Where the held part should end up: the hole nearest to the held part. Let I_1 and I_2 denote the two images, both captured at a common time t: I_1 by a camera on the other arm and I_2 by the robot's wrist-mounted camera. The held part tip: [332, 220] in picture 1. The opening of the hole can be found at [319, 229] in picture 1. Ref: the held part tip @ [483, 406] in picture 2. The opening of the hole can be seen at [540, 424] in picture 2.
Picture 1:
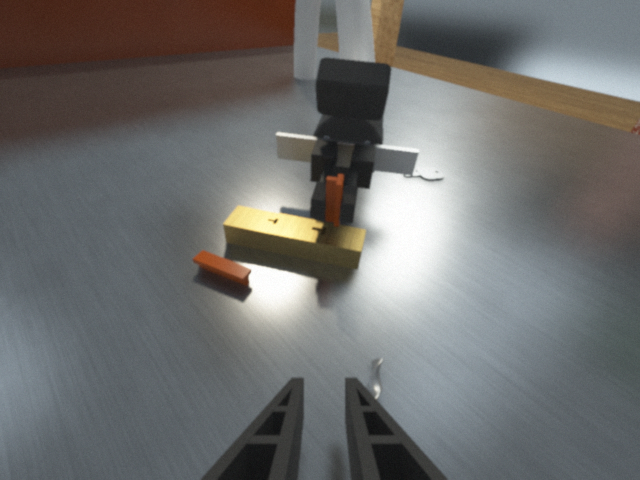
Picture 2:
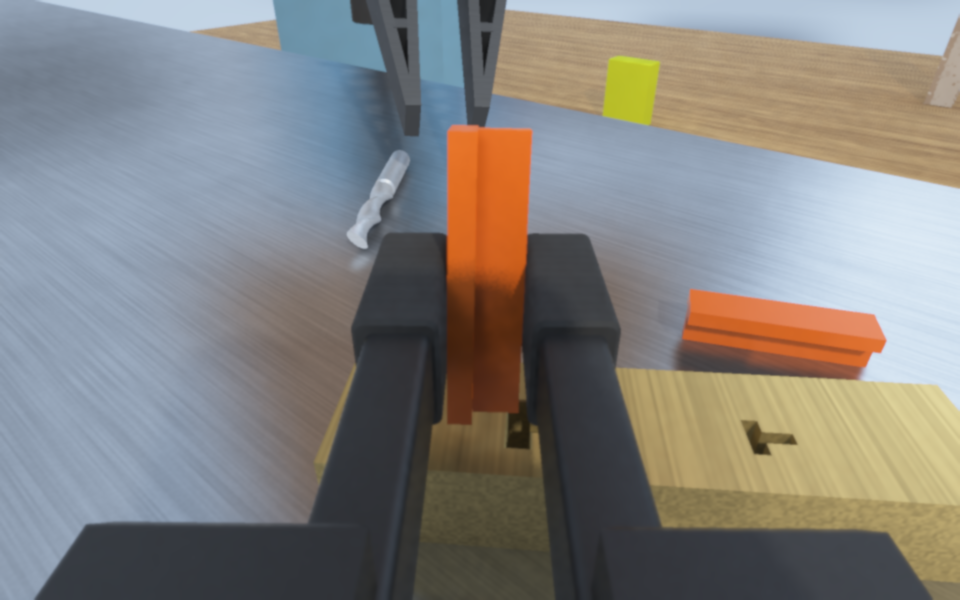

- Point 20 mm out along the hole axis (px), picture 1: [320, 206]
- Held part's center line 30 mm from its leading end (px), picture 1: [334, 189]
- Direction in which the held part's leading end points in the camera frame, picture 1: [-0.01, 0.61, 0.79]
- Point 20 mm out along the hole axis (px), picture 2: [547, 319]
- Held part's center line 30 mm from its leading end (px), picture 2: [488, 201]
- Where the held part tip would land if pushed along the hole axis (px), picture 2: [483, 440]
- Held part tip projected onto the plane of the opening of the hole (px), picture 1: [331, 228]

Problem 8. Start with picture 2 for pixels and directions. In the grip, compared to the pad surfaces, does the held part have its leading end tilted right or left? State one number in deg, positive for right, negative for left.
-1

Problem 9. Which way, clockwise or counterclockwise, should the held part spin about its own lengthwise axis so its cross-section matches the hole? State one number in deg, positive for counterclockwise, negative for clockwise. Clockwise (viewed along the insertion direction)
-4

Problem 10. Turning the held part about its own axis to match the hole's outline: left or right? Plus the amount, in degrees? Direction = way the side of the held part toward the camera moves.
Left, 4°

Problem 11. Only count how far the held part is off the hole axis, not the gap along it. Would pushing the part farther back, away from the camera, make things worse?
No

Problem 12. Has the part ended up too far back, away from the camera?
No

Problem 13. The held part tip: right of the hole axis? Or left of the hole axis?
Left

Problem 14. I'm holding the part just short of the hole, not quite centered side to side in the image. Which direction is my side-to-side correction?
Rightward.

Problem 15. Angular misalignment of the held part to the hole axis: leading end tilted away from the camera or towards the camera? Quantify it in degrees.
Towards, 13°

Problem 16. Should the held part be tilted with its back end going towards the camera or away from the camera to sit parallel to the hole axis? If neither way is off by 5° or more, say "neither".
Towards

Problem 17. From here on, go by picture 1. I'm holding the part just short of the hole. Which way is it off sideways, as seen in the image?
Right.

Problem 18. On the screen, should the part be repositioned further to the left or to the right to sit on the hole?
It should be repositioned further to the left.
